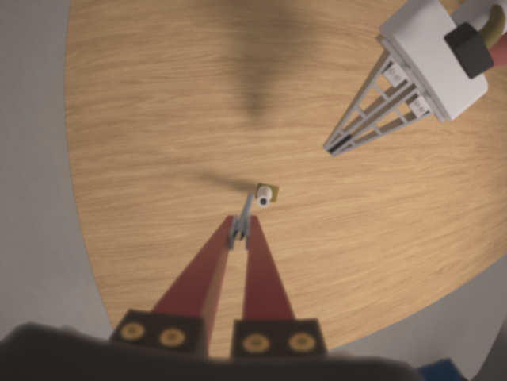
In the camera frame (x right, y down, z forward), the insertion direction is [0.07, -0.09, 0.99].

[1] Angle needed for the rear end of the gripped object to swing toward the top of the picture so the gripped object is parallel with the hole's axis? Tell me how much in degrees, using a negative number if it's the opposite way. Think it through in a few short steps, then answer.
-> Tip at (250, 196)
50 mm back along its center line: (248, 203)
If it were straight, that would be at (245, 204)
The difference has a component of 0.9 px toward the top of the picture
At about 1.28 px/mm, that's 0.9 / 1.28 = 0.7 mm
Its rear end leans asin(0.7 / 50) = 1° that way, so its tip points toward the bottom of the picture
Final answer: -1

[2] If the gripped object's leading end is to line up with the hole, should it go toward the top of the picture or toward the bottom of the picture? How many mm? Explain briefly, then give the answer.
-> Tip at (250, 196), hole at (263, 201)
Gap along the axis ≈ 1.5 mm
Pushed straight in, it lands at (250, 195)
Its miss has a component of 5.6 px toward the top of the picture
Scale that way ≈ 1.03 px/mm
Offset = 5.6 / 1.03 = 5.4 mm
Final answer: down, 5.4 mm

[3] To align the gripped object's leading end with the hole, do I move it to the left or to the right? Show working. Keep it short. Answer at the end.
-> Tip at (250, 196), hole at (263, 201)
Gap along the axis ≈ 1.5 mm
Pushed straight in, it lands at (250, 195)
Its miss has a component of 12.8 px to the left
Scale that way ≈ 1.04 px/mm
Offset = 12.8 / 1.04 = 12.3 mm
Final answer: right

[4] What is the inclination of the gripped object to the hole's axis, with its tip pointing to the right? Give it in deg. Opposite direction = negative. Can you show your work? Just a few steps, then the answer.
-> Tip at (250, 196)
50 mm back along its center line: (248, 203)
If it were straight, that would be at (245, 204)
The difference has a component of 2.4 px to the right
At about 1.29 px/mm, that's 2.4 / 1.29 = 1.9 mm
Its rear end leans asin(1.9 / 50) = 2° that way, so its tip points to the left
Final answer: -2

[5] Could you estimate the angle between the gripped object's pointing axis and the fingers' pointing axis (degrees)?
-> 7 degrees

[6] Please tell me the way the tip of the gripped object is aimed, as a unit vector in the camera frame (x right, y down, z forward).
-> [0.03, -0.08, 1.00]

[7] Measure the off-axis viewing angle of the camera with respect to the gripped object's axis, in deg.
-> 7 degrees

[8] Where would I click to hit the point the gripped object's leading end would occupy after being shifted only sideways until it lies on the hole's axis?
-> (263, 201)
